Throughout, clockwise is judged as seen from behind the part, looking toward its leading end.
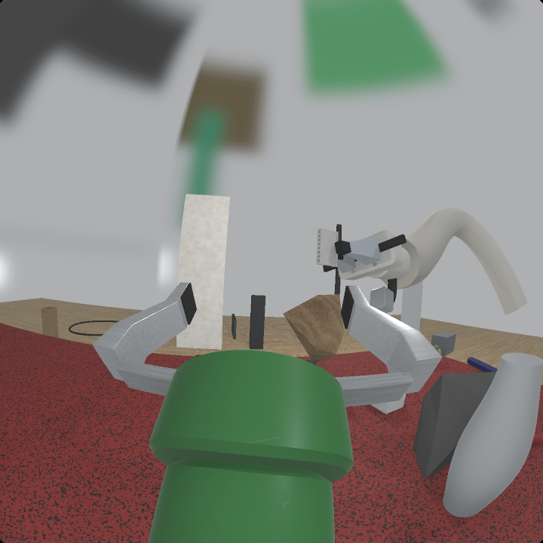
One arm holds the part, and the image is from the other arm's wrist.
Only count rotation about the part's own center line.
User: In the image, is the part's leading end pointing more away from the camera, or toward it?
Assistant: toward
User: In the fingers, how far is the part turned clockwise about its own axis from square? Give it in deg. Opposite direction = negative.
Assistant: -14
